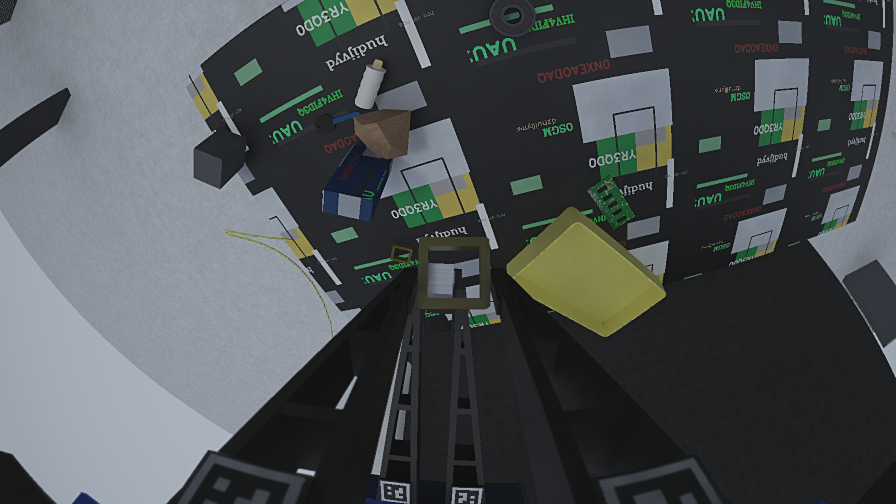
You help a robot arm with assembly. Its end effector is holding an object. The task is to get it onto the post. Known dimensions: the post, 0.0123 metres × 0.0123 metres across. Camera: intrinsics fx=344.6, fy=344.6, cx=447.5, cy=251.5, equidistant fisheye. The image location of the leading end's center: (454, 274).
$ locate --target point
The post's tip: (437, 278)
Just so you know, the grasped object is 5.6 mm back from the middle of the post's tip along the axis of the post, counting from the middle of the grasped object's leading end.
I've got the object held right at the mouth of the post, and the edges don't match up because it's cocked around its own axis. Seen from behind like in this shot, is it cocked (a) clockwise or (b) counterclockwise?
b
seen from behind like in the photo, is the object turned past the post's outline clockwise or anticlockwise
anticlockwise
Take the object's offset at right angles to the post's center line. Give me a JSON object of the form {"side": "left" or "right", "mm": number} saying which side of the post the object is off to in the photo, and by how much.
{"side": "right", "mm": 6.7}
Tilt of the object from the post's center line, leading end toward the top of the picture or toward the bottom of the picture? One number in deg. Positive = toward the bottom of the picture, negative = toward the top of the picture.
2
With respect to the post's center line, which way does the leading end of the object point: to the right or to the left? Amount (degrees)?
1 degree left
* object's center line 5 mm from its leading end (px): (454, 272)
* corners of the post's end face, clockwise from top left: (423, 262), (453, 264), (452, 294), (421, 292)
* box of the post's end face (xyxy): [421, 262, 453, 294]
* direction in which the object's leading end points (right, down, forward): [0.01, 0.25, 0.97]
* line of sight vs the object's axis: 10 degrees
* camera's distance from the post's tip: 13.9 cm
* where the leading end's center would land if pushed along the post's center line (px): (454, 276)
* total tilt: 2 degrees
